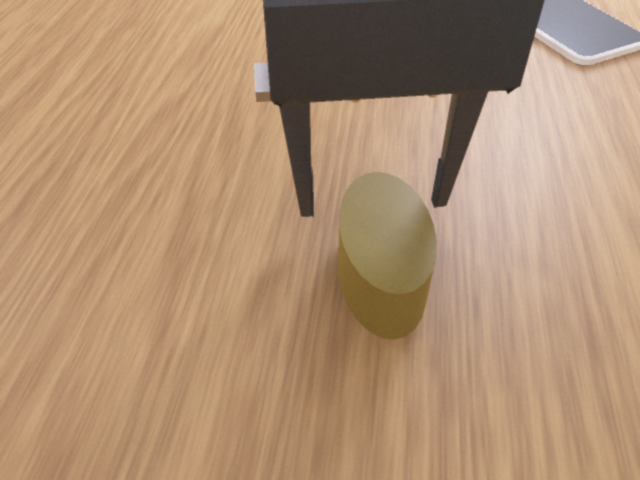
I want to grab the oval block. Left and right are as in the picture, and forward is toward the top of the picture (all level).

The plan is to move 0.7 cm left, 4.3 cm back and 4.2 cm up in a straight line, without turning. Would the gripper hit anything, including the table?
No
